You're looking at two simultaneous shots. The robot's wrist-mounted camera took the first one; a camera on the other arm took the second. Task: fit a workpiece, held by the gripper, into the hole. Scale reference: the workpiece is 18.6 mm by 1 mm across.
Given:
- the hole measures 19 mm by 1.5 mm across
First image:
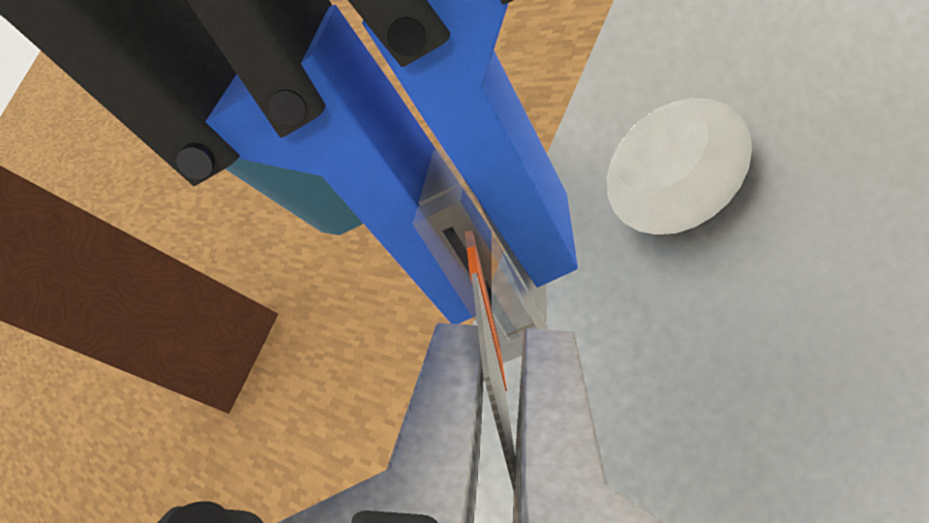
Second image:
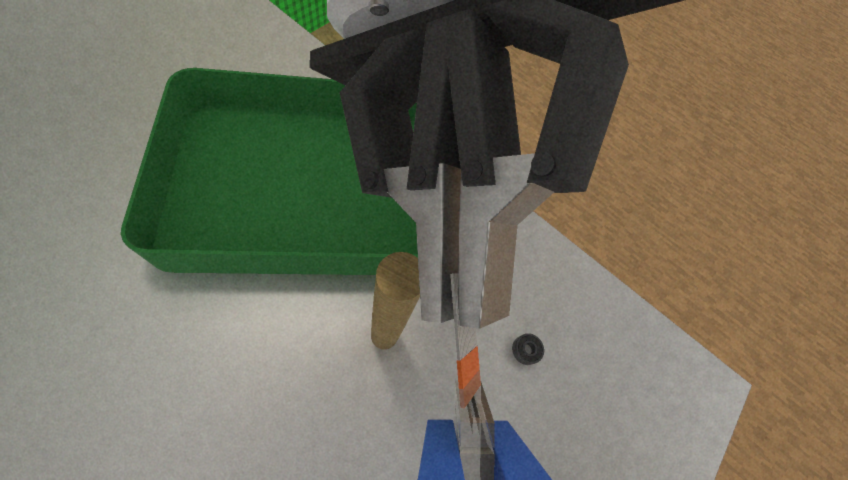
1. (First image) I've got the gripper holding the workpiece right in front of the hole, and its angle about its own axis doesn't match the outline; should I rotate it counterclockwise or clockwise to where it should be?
Rotate it 17.2° counterclockwise.

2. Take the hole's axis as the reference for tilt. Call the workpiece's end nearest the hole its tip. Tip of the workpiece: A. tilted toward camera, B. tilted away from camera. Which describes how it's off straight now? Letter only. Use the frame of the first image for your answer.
A

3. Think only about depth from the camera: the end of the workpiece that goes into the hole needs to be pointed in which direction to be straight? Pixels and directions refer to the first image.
Away from the camera

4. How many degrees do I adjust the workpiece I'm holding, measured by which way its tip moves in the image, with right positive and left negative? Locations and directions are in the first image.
7.4°

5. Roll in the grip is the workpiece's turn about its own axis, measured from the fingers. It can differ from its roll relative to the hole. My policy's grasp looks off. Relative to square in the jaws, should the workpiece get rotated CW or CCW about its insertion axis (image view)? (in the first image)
CW
